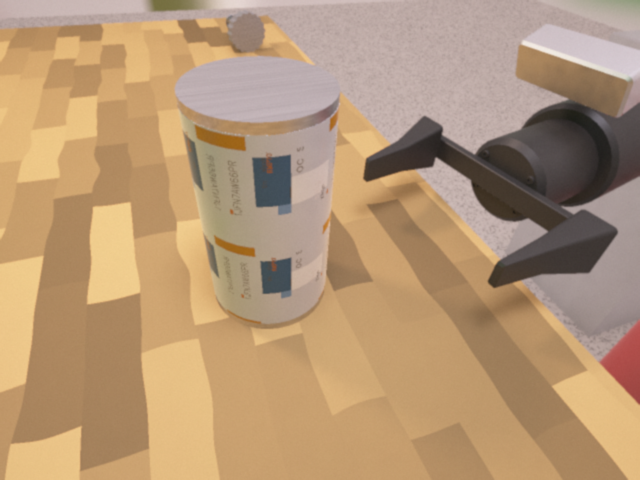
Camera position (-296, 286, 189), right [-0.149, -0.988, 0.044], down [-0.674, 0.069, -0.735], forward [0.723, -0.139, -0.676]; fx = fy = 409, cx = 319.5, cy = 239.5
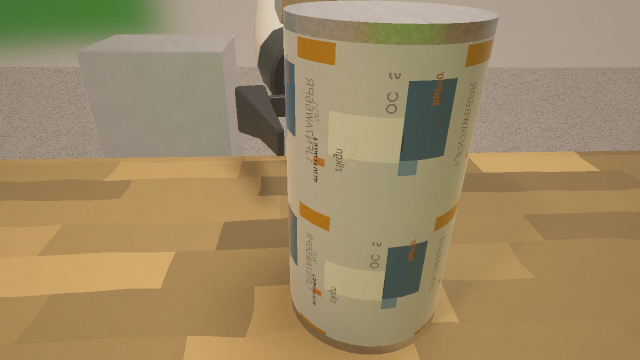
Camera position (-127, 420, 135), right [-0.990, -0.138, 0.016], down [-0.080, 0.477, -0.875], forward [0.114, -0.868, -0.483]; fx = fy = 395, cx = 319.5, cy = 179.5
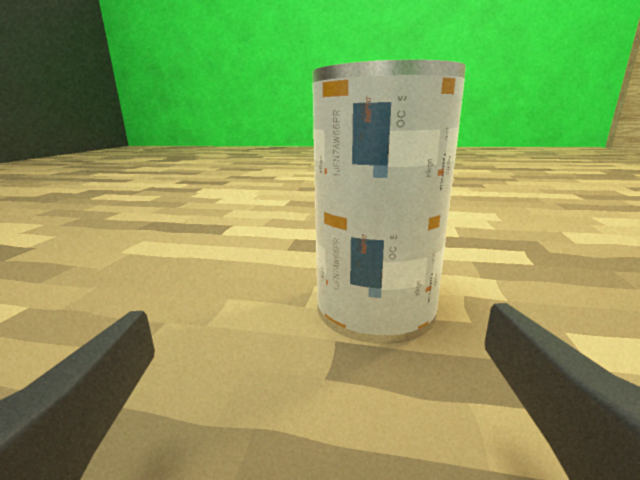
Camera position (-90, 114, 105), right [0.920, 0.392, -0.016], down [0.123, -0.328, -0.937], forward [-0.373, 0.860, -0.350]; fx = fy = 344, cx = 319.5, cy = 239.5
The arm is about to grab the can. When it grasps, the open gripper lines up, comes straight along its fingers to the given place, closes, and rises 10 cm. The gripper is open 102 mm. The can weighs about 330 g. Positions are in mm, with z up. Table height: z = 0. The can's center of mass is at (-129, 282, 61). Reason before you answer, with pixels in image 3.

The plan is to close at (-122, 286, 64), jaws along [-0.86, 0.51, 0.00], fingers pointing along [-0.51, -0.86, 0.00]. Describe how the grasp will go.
Open fingertips: (334, 182) and (495, 219)
Their height above the table: 64 mm
Way in: clear.
The fingers overlap it by 26 mm from their tips.
Width at the pads: 63 mm
Once gripped, the pads press on it about 10° from head-on.
Weight: about 330 g
Center of mass: (380, 203)
The pads can hold that.
Answer: It's held firmly, and lifts cleanly.
